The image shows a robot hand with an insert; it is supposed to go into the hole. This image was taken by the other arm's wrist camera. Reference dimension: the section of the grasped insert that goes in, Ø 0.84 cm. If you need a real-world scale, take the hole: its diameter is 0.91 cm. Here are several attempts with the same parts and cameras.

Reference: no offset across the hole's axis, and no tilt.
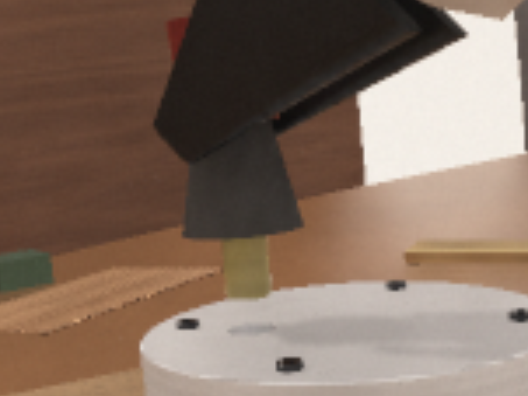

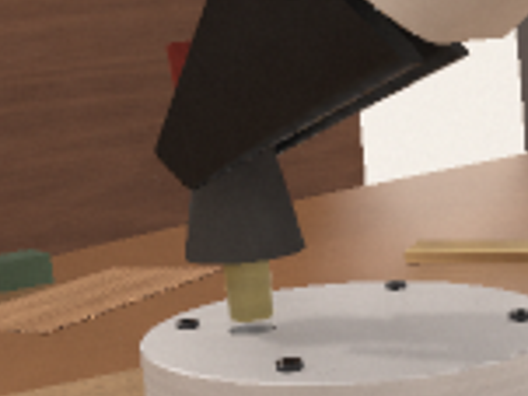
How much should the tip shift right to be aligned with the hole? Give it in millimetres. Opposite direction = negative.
0
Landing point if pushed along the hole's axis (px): [252, 329]

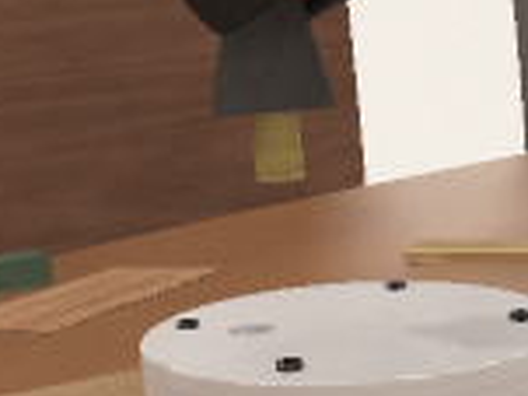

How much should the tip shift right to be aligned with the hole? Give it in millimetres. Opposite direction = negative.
-8
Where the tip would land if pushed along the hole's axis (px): [293, 329]

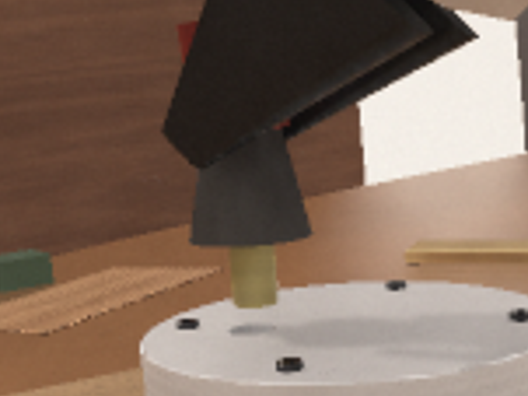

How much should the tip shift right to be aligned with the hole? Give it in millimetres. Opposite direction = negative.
-1
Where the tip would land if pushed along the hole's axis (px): [258, 331]

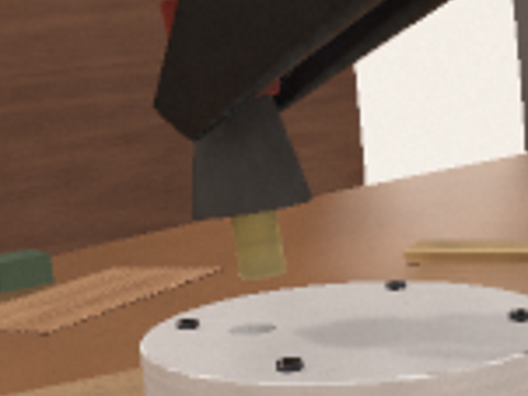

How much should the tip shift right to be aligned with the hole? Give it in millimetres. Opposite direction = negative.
-3
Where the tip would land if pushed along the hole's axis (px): [268, 331]

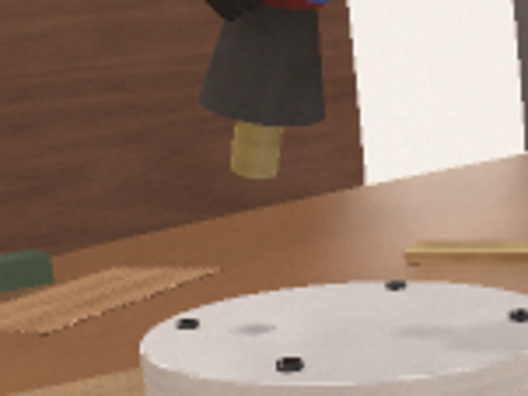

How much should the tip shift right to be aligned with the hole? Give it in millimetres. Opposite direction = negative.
-3
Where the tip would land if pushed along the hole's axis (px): [268, 330]

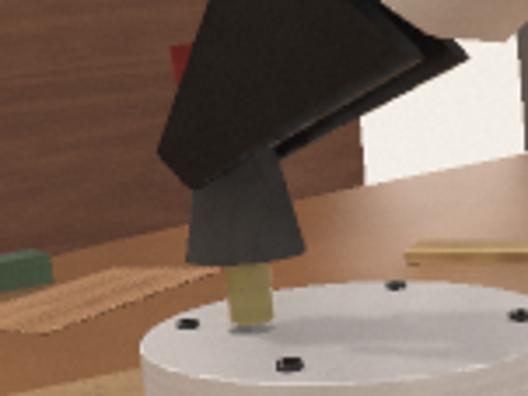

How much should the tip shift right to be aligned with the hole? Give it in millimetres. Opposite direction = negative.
0
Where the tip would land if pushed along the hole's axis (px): [252, 329]

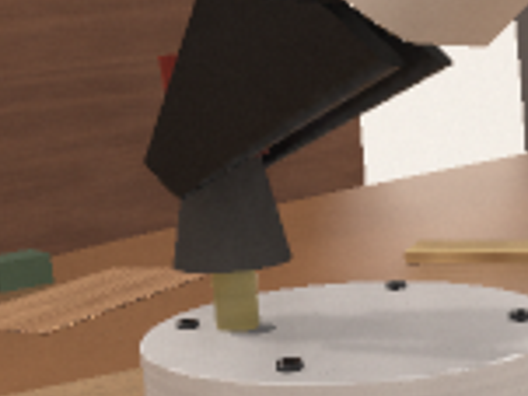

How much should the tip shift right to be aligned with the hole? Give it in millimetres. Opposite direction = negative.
3
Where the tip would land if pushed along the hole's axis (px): [238, 327]
